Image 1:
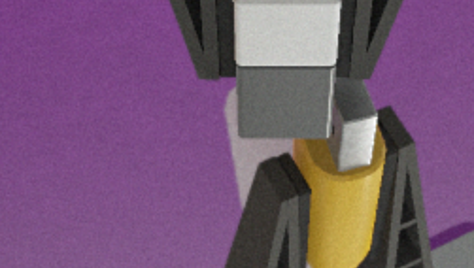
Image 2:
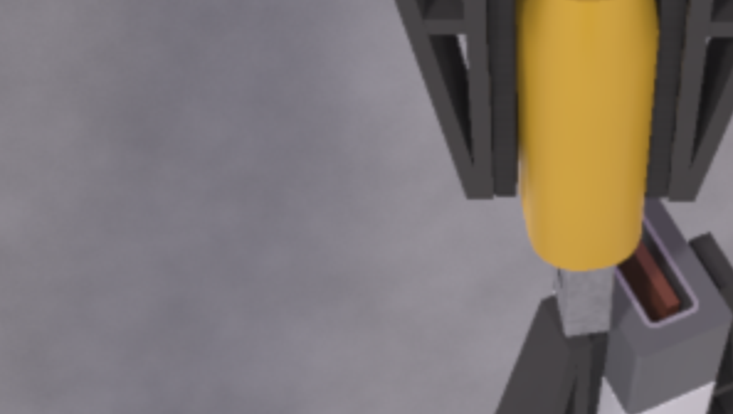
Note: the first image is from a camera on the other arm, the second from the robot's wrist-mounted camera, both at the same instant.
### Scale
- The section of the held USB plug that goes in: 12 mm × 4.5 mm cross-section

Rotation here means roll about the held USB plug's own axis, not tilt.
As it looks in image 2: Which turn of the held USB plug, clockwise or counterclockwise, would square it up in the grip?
clockwise

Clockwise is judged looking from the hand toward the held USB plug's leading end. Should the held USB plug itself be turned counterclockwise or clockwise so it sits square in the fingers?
clockwise

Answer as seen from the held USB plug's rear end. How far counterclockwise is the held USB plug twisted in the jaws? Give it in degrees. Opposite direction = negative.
10.5

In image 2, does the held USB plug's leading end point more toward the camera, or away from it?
away

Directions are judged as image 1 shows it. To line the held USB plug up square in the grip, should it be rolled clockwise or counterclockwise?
counterclockwise

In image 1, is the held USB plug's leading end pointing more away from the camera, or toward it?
toward
